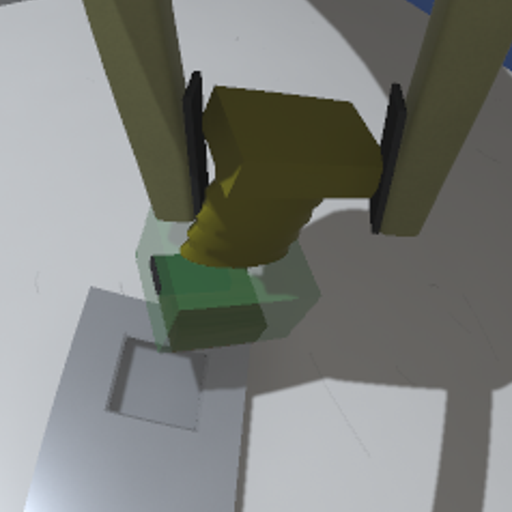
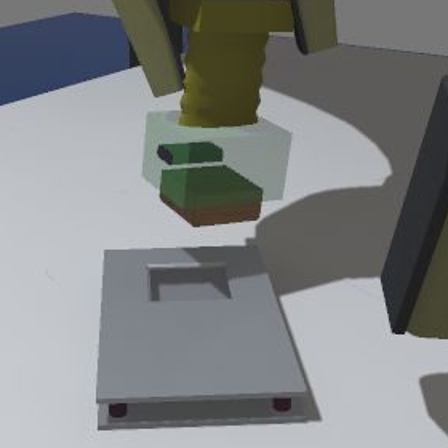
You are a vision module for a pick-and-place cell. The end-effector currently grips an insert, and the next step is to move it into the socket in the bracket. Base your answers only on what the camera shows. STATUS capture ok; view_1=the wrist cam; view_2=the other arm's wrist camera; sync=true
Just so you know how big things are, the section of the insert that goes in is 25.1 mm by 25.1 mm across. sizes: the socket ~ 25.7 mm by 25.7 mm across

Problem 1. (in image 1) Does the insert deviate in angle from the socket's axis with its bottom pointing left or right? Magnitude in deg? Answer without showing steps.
6° left
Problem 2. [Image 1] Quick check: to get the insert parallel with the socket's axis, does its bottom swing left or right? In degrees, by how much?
6° right
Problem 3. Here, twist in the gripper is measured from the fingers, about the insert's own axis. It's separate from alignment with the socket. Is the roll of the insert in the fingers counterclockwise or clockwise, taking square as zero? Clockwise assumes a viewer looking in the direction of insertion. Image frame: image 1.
counterclockwise
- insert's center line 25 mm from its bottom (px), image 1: (228, 263)
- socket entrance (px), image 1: (159, 380)
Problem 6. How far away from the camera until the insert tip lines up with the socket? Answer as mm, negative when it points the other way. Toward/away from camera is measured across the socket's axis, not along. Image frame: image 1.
-17
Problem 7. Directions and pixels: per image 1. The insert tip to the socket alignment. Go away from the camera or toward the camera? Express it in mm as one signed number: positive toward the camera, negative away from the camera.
+17
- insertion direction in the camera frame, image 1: [-0.29, 0.71, 0.64]
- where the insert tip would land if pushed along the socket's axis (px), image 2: (208, 258)
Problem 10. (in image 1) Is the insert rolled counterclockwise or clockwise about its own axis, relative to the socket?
counterclockwise
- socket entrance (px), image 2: (189, 280)
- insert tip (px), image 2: (208, 210)
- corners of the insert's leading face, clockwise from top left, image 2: (161, 201), (221, 195), (256, 220), (193, 227)
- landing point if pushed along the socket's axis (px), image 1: (192, 339)
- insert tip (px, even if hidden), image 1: (202, 311)
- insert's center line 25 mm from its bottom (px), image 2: (216, 140)
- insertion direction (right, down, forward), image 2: [0.03, 0.92, 0.39]
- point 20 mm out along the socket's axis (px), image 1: (166, 351)
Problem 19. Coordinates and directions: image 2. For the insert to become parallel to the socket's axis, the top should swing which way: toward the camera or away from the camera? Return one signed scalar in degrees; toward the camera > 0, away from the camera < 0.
+1
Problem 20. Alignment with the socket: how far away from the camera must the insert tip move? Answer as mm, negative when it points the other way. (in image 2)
-17
